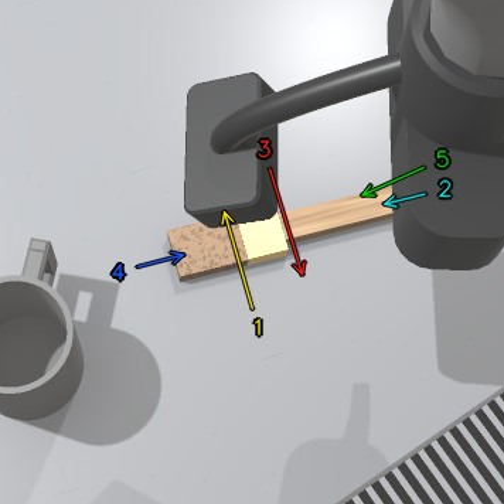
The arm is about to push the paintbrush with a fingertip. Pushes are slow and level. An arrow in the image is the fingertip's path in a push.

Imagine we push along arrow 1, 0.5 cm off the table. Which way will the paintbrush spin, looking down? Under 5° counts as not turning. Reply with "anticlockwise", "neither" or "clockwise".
clockwise

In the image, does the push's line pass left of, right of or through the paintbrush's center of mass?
Left of it

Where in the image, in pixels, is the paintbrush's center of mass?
[276, 230]

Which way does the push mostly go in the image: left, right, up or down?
up

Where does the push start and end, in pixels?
From [252, 309] to [224, 212]
